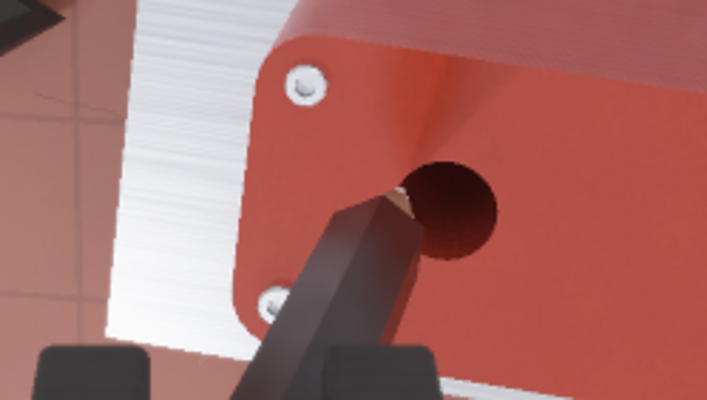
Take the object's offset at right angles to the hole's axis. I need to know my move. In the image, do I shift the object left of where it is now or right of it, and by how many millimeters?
Right of it, 5.1 mm
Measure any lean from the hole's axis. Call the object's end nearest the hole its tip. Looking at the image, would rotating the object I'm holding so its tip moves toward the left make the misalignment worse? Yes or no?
No
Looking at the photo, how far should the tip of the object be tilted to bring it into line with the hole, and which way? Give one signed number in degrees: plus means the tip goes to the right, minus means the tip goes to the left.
-1.7°
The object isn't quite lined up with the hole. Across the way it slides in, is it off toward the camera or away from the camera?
toward
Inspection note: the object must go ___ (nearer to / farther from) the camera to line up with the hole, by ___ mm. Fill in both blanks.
Farther from, 1.7 mm
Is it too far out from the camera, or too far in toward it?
Too far in toward the camera, 1.7 mm.
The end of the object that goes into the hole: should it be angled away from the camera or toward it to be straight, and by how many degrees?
Toward the camera, 5.9°
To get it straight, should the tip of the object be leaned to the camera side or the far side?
Lean it 5.9° to the camera side.
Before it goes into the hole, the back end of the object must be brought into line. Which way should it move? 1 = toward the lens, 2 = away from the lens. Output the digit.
2
